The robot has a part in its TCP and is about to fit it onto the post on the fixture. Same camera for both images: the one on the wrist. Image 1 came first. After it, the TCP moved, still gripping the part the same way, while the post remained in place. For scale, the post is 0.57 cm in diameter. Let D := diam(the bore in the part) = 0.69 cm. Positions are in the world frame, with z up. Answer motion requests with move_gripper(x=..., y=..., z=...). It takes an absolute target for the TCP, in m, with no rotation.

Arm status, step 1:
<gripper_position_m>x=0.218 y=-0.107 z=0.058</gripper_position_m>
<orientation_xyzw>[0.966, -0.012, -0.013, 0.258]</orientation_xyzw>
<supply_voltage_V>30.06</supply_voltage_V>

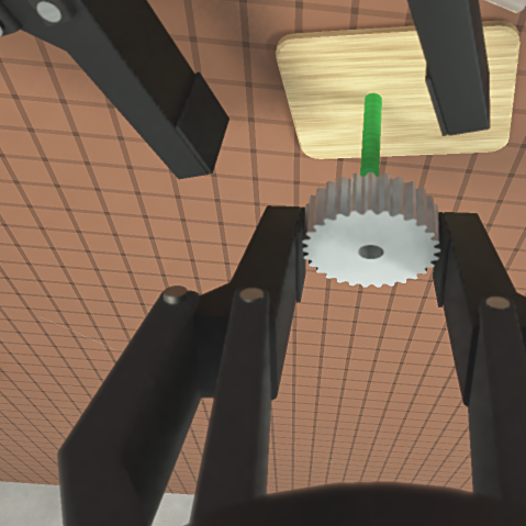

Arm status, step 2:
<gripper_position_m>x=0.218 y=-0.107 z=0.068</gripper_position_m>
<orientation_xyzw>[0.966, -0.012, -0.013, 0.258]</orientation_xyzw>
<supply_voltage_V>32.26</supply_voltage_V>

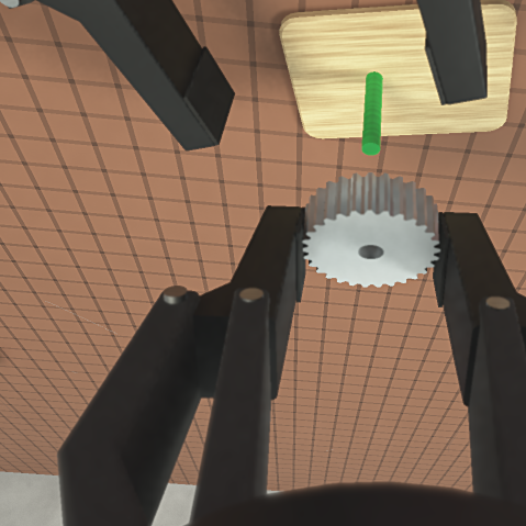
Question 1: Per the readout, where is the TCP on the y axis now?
-0.107 m
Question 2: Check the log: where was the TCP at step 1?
x=0.218 y=-0.107 z=0.058
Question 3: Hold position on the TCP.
move_gripper(x=0.218, y=-0.107, z=0.068)
